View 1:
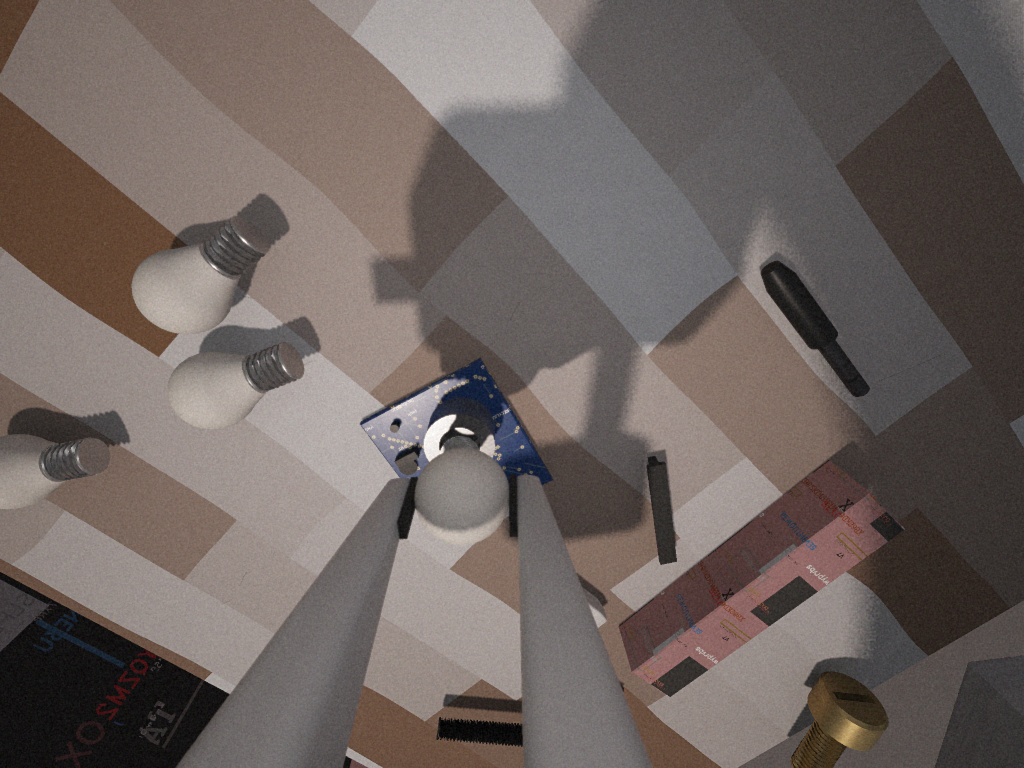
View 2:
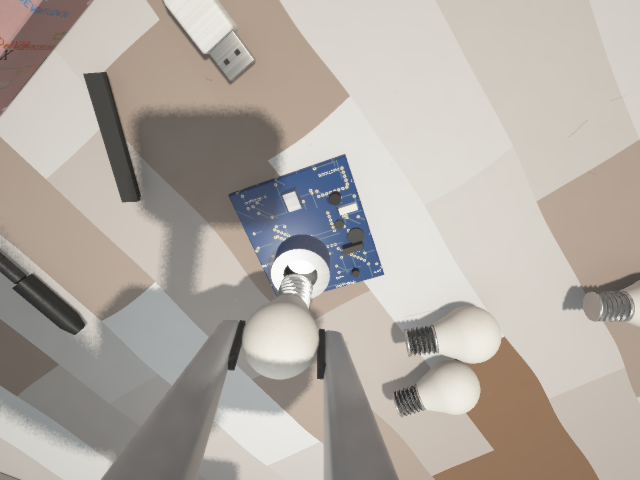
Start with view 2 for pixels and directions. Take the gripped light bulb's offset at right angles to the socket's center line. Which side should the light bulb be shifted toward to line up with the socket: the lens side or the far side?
the lens side
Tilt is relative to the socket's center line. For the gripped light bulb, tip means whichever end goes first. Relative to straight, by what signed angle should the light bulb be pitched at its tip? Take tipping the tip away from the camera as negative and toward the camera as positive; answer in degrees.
-7.2°
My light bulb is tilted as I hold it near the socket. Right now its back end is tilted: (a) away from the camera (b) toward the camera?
a
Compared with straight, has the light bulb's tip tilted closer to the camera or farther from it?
Closer to the camera.
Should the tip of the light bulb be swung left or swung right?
It should be swung left.
